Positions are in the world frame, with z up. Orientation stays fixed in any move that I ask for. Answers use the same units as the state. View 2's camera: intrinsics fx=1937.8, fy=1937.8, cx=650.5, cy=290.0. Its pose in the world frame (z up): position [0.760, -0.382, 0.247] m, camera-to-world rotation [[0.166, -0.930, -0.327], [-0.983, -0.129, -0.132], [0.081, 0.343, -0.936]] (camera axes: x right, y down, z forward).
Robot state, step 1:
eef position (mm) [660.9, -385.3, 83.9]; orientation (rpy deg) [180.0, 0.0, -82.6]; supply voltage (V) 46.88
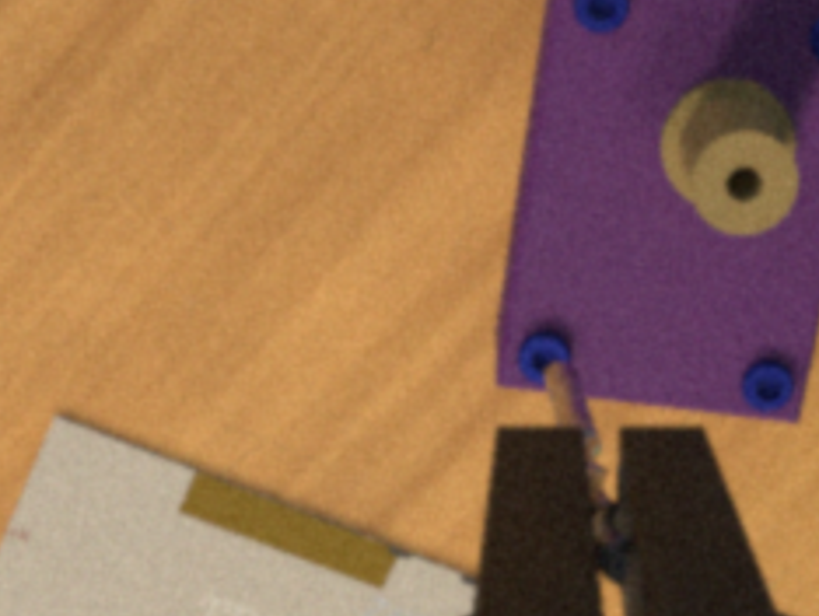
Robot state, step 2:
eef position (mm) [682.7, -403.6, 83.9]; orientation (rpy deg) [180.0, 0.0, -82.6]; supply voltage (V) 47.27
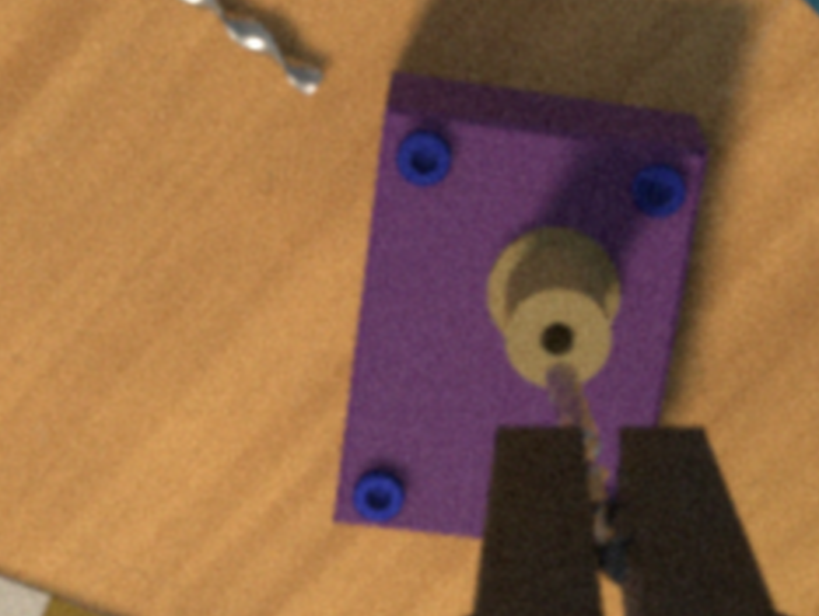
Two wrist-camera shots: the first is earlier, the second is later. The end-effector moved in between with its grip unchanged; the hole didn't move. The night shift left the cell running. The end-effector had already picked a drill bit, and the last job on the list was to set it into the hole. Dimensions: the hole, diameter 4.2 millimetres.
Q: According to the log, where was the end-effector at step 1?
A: [660.9, -385.3, 83.9]
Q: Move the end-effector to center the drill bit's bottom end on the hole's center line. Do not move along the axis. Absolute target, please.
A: [682.8, -403.6, 83.9]
